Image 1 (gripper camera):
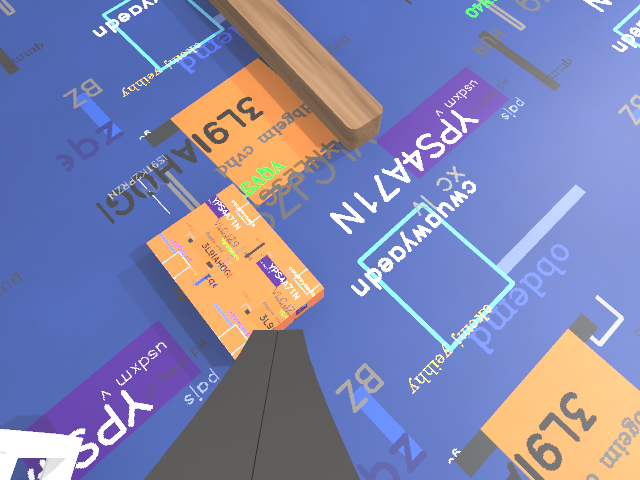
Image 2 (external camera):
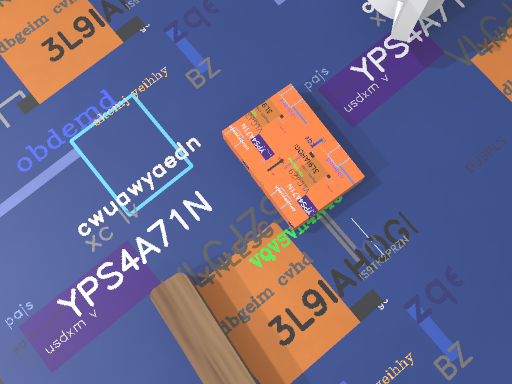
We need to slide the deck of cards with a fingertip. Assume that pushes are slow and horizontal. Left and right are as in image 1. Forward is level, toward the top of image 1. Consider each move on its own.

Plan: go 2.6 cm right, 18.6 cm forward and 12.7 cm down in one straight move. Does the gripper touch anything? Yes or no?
Yes

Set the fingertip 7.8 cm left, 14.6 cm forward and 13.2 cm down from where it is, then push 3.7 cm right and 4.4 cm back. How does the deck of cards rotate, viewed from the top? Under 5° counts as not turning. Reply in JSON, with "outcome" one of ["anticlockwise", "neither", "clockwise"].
{"outcome": "clockwise"}

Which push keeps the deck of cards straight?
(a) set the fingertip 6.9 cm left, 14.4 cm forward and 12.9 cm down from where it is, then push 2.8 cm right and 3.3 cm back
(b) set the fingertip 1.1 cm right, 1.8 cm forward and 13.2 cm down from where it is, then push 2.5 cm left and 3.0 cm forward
(b)
